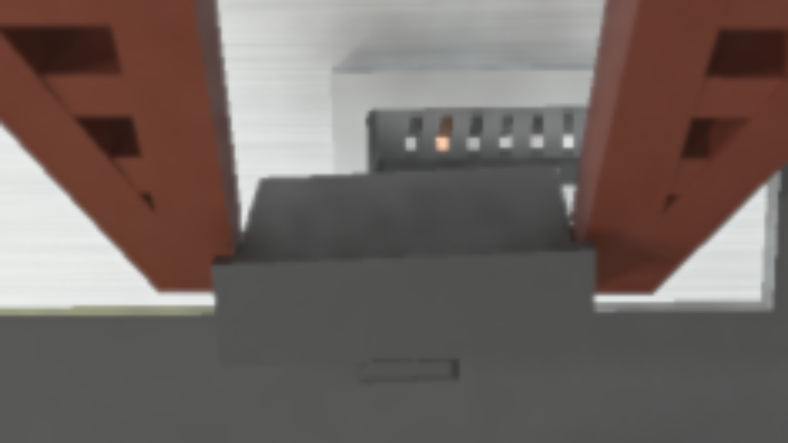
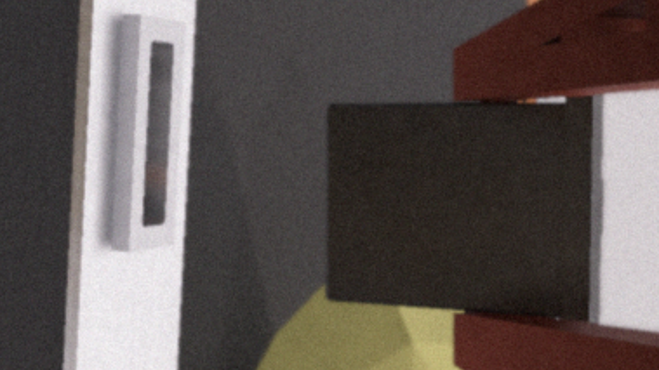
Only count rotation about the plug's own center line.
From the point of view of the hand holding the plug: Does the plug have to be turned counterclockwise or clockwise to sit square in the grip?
clockwise
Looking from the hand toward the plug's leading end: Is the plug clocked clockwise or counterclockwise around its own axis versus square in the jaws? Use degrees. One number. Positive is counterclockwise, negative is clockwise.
+3
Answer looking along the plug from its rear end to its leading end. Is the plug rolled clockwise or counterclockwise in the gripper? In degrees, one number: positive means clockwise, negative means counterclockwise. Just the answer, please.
-3
